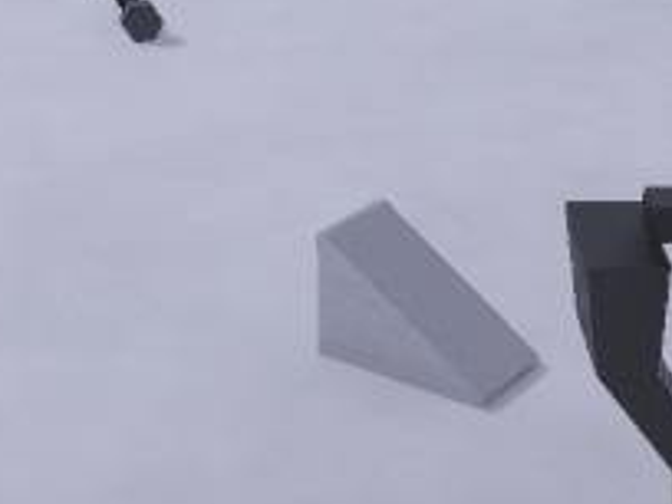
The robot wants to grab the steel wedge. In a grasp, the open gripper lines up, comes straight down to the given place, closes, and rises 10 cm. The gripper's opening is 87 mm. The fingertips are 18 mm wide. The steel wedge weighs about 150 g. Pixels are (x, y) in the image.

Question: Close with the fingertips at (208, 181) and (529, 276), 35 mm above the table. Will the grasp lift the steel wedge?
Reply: No.
